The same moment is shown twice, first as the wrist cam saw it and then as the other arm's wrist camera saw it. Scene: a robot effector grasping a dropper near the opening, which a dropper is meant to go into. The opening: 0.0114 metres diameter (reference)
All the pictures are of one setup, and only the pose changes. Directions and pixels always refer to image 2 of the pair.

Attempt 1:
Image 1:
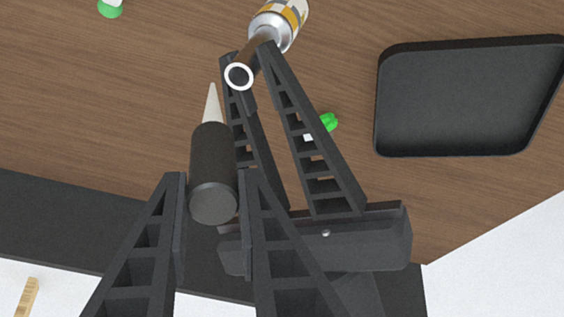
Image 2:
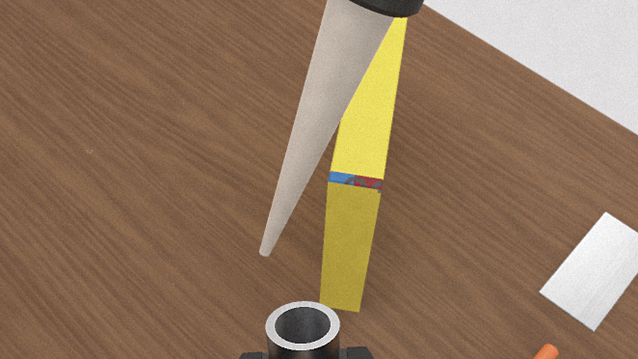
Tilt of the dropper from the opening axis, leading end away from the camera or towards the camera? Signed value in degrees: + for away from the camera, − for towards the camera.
6
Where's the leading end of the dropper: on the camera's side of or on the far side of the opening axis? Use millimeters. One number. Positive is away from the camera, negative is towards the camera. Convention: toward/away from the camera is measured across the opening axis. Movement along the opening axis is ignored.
5.2
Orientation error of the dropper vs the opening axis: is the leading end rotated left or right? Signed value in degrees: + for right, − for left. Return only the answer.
-21
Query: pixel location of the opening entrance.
(302, 324)

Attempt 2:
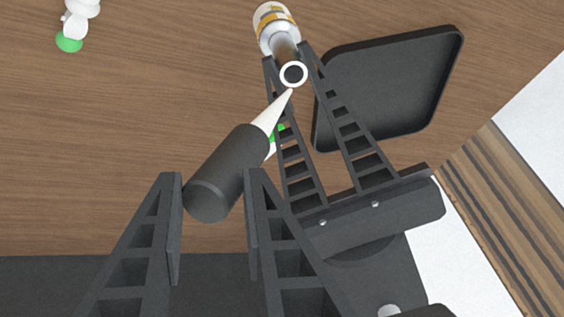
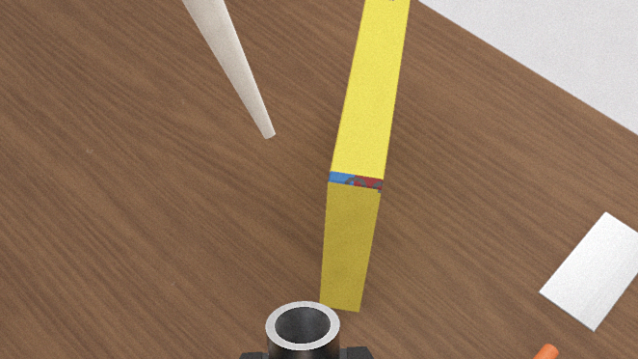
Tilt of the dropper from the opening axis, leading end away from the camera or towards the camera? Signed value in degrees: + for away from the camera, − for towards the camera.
-12
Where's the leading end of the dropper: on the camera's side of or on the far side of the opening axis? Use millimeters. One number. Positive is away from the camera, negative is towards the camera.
9.8
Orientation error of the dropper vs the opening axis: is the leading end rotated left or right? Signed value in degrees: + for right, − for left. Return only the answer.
22
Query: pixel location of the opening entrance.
(302, 324)

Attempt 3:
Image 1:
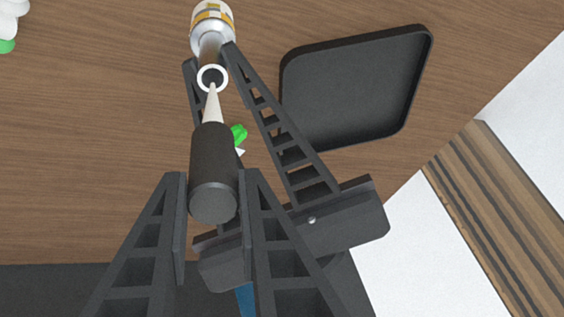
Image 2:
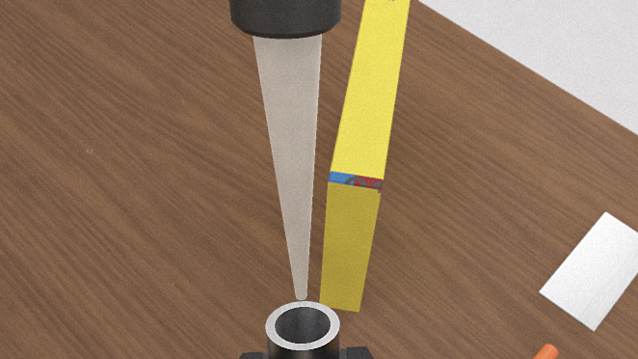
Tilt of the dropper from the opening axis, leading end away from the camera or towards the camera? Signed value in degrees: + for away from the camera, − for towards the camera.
0
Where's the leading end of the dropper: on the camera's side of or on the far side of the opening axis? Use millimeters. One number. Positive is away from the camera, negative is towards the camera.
0.0
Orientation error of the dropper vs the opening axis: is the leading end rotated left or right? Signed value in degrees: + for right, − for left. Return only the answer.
0
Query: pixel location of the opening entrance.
(302, 324)

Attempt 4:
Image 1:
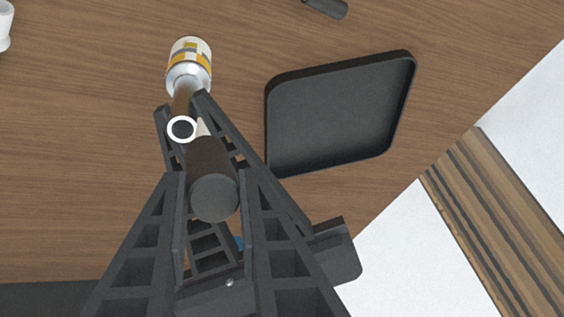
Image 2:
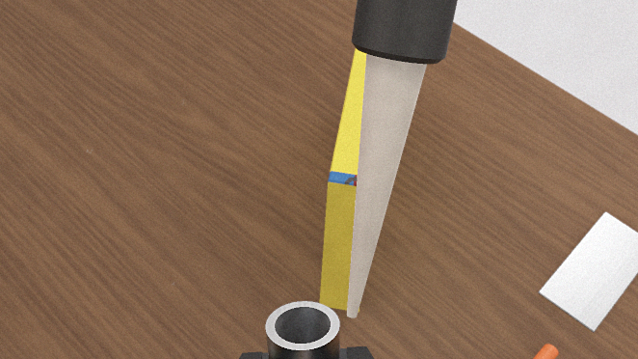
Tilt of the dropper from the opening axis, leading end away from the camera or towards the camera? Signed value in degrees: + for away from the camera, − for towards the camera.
-10
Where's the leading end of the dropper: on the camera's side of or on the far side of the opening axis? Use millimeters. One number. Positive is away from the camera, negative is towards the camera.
2.1
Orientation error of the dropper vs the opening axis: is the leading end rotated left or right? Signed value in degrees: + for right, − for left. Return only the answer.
-9
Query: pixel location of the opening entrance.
(302, 324)

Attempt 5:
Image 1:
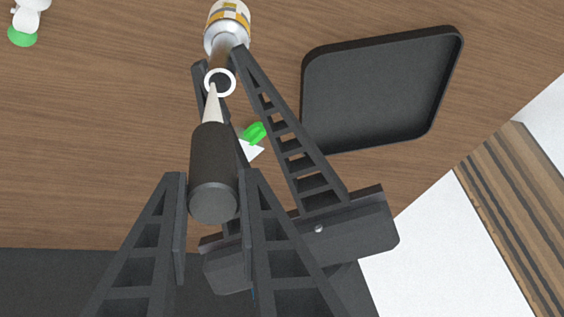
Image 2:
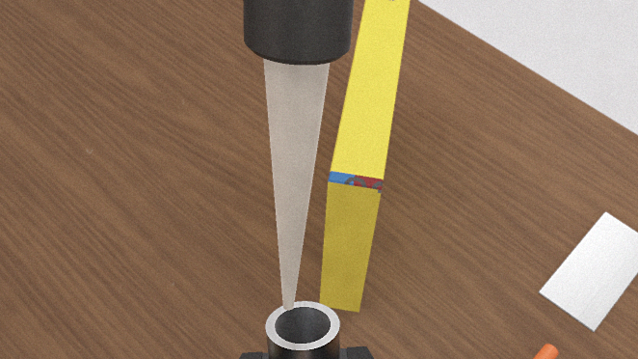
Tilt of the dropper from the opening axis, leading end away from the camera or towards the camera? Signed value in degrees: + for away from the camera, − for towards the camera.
1
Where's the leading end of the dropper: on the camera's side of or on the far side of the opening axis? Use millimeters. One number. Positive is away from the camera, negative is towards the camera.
2.0
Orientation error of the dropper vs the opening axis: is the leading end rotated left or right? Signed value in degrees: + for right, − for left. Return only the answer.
-5
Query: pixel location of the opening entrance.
(302, 324)

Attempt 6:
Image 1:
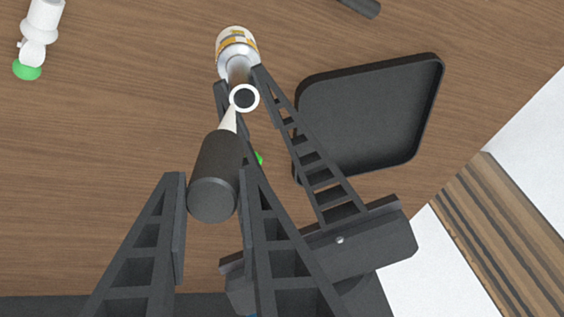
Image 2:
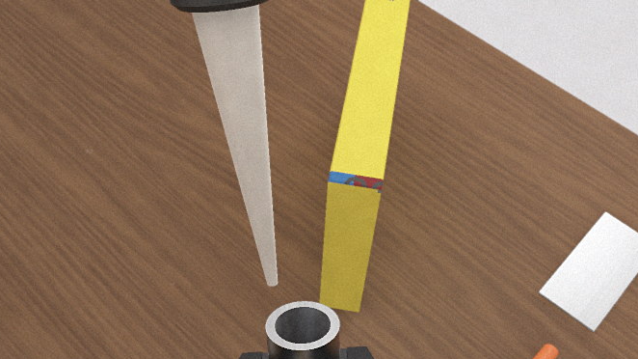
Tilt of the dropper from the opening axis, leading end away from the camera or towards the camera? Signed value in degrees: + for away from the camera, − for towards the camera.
-5
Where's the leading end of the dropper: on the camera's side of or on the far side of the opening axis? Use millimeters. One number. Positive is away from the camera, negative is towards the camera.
2.9
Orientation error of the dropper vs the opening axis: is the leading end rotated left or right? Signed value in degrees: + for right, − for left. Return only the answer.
4
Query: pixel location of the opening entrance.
(302, 324)
